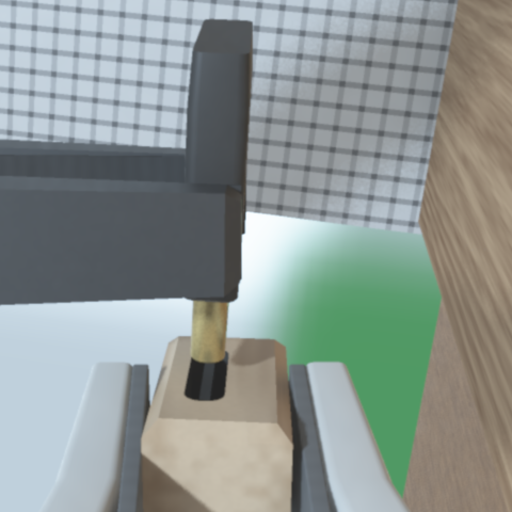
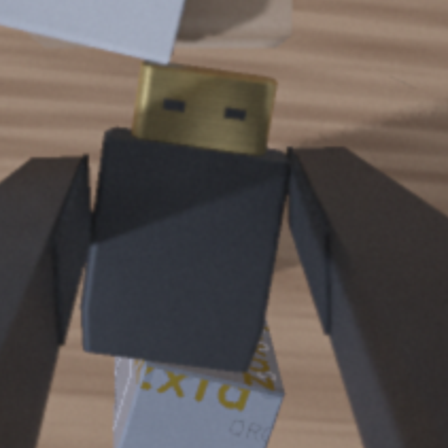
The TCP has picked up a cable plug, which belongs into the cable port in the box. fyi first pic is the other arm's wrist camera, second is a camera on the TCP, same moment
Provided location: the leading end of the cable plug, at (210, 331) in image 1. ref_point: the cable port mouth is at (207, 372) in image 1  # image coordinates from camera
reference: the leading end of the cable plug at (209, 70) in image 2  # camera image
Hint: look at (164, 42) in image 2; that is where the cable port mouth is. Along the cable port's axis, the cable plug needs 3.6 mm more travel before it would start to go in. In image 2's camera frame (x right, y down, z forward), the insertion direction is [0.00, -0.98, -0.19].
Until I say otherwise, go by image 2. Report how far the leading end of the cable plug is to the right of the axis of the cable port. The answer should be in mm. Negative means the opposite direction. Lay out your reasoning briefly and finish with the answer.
Tip at (209, 70), cable port at (164, 42)
Gap along the axis ≈ 3.6 mm
Pushed straight in, it lands at (209, 42)
Its miss has a component of 45.5 px to the right
Scale that way ≈ 7.85 px/mm
Offset = 45.5 / 7.85 = 5.8 mm
=> 5.8
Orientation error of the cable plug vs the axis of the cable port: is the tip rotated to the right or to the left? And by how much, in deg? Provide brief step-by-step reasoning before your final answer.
Tip at (209, 70)
30 mm back along its center line: (175, 289)
If it were straight, that would be at (209, 294)
The difference has a component of 33.1 px to the left
At about 7.52 px/mm, that's 33.1 / 7.52 = 4.4 mm
Its back end leans asin(4.4 / 30) = 8° that way, so its tip points to the right
=> 8° right
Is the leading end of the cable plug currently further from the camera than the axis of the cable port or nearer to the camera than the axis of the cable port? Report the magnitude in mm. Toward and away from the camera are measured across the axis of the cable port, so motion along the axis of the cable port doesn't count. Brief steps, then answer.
Image 2: tip at (209, 70), cable port at (164, 42)
Image 1: tip at (210, 331), cable port at (207, 372)
Let g be the gap along the axis, d the offset away from image 2's camera, and s the offset to the right in image 2
s ≈ 5.8 mm
In image 2 it looks 3.6 mm out along the axis: 0.99 g - 0.13 d = 3.6
In image 1 it looks 0.3 mm across the axis (right is positive): 1.0 d + 0.04 s = 0.3
Solving: g = 3.6 mm, d = 0.1 mm
=> 0.1 mm further
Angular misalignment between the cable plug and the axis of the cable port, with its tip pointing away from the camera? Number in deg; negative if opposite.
-2
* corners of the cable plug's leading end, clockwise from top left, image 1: (198, 301), (229, 303), (224, 365), (189, 362)
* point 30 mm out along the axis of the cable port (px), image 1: (210, 139)
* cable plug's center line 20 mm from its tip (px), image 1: (217, 189)
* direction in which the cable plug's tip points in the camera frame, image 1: [-0.02, 0.93, 0.36]
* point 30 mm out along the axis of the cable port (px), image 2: (165, 268)
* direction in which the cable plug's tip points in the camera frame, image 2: [0.15, -0.96, -0.22]
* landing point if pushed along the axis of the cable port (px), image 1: (210, 356)
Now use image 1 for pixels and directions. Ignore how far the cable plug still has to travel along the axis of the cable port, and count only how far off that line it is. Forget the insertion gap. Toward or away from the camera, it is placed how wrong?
Too far away from the camera
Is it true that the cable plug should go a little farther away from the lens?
No
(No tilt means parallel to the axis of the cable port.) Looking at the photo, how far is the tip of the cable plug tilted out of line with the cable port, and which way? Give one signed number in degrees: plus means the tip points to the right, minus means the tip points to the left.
-2°
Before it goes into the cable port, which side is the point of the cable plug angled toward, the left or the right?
It's angled toward the left.
